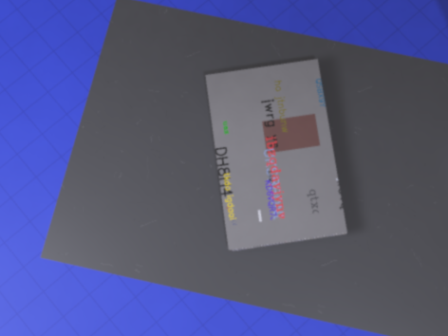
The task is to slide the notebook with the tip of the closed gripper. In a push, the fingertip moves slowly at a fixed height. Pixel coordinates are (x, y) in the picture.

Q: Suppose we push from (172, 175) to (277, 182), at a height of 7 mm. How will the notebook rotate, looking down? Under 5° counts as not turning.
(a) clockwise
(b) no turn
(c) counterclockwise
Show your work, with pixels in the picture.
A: In the picture, it goes mostly right.
The center of mass is at (274, 153).
The push's line passes below the center of mass.
Pushing right, below the center of mass, turns it counterclockwise.
Answer: c
